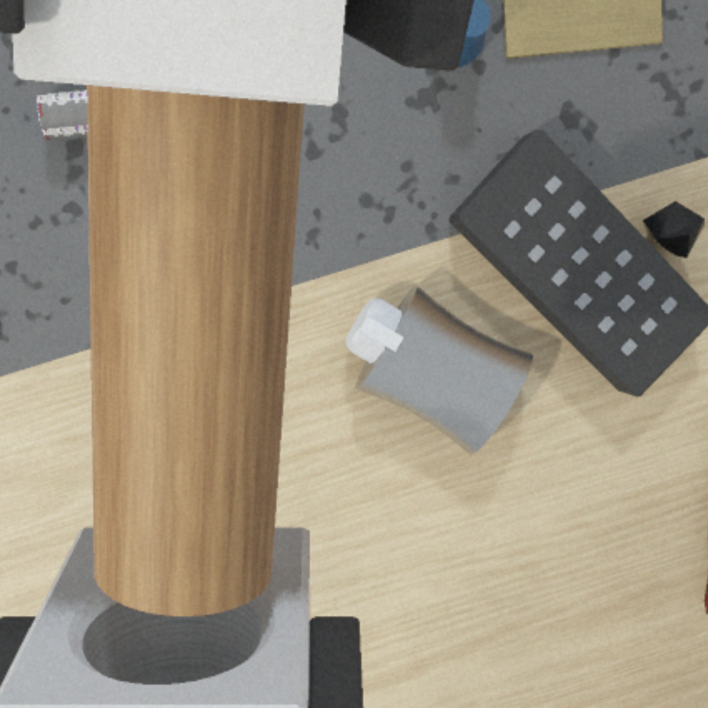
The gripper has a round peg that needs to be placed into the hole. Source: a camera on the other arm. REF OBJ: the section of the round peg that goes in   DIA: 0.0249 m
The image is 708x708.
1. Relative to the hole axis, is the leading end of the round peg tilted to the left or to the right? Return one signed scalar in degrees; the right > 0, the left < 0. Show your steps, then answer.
Leading end at (184, 569)
50 mm back along its center line: (194, 206)
If it were straight, that would be at (160, 205)
The difference has a component of 33.3 px to the right
At about 8.35 px/mm, that's 33.3 / 8.35 = 4.0 mm
Its rear end leans asin(4.0 / 50) = 5° that way, so its leading end points to the left
Answer: -5
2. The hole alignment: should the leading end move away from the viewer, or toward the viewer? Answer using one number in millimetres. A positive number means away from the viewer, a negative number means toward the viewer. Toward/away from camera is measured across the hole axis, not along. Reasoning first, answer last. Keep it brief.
Leading end at (184, 569), hole at (172, 622)
Gap along the axis ≈ 8.0 mm
Pushed straight in, it lands at (187, 617)
Its miss has a component of 4.3 px away from the viewer
Scale that way ≈ 3.73 px/mm
Offset = 4.3 / 3.73 = 1.2 mm
Answer: -1.2
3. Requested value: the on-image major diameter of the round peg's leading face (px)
177 px
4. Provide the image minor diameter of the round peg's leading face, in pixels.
87 px
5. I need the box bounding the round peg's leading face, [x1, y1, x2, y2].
[94, 529, 271, 616]
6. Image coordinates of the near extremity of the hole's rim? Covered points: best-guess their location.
(175, 675)
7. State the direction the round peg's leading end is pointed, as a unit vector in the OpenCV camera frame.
[-0.08, 0.92, 0.39]
